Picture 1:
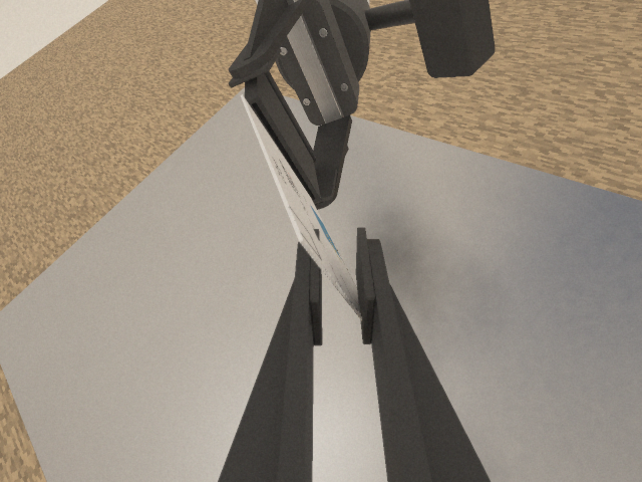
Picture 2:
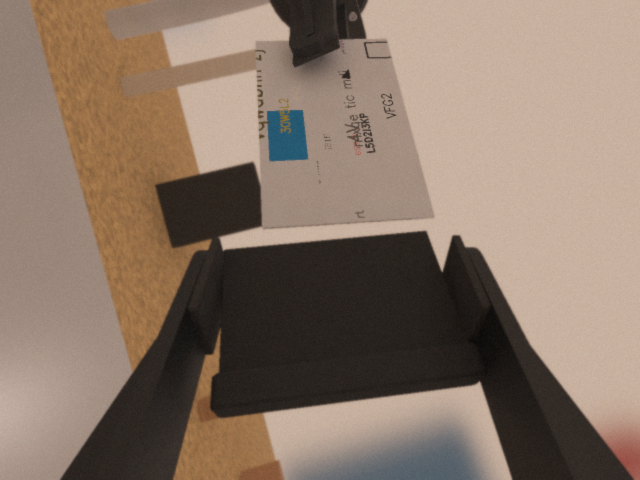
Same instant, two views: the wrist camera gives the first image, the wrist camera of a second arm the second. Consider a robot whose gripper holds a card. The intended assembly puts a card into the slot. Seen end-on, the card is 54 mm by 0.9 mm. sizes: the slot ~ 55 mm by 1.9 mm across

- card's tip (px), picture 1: (279, 152)
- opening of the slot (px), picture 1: (287, 157)
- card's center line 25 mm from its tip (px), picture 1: (293, 182)
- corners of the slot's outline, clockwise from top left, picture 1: (252, 106), (256, 104), (315, 198), (312, 200)
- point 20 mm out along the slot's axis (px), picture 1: (290, 185)
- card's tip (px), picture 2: (350, 223)
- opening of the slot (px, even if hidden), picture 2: (327, 245)
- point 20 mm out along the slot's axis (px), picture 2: (319, 196)
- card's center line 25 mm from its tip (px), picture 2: (340, 158)
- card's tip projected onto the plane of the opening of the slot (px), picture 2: (354, 242)
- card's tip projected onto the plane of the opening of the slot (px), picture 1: (278, 142)
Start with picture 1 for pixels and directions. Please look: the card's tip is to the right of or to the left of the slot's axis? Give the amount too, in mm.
3 mm left
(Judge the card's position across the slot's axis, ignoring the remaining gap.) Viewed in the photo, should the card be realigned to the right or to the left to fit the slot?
Right
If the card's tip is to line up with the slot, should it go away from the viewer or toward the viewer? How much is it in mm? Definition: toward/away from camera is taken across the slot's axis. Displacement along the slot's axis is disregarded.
8 mm away
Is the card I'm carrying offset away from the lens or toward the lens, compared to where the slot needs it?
It's offset toward the lens.
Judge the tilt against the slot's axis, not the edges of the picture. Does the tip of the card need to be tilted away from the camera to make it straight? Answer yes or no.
no
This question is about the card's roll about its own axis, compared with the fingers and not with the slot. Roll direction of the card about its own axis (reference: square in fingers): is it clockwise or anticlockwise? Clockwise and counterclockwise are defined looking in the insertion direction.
anticlockwise
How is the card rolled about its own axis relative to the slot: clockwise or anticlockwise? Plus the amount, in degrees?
1° anticlockwise
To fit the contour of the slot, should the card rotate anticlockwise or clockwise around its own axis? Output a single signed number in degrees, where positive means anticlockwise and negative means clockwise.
-1
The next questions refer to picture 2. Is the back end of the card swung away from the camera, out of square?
No
